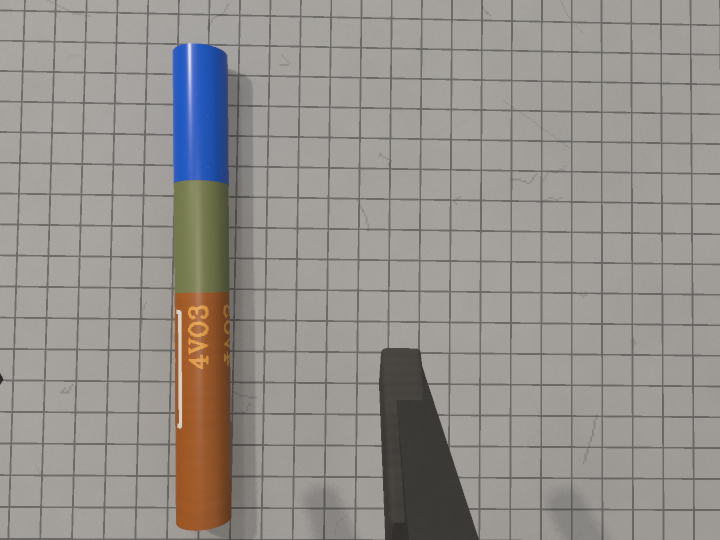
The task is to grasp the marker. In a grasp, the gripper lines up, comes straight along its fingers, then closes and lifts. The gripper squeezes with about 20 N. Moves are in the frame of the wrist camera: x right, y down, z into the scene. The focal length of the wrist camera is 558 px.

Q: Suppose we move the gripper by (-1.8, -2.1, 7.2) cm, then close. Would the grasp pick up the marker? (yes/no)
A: yes

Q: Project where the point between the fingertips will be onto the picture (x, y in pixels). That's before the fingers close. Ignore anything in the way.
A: (201, 250)
